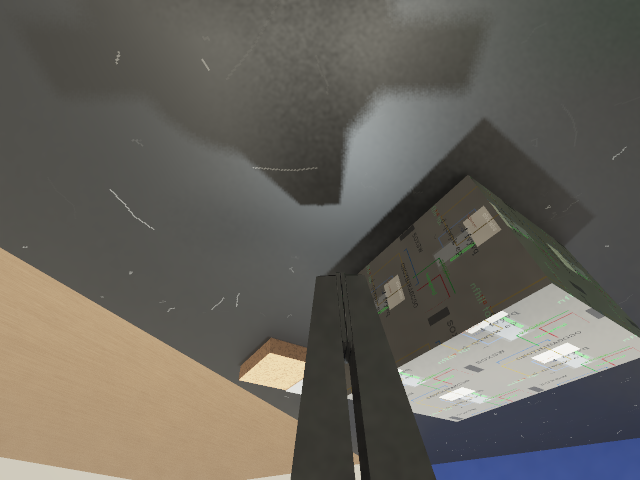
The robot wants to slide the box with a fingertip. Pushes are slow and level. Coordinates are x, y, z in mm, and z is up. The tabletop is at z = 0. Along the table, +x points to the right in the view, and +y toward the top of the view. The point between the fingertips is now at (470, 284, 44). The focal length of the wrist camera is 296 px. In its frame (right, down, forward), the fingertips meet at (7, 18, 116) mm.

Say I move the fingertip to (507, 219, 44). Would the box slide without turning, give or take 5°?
No.

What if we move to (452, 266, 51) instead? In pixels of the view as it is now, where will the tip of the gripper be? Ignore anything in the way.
(296, 329)

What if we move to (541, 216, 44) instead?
(461, 358)
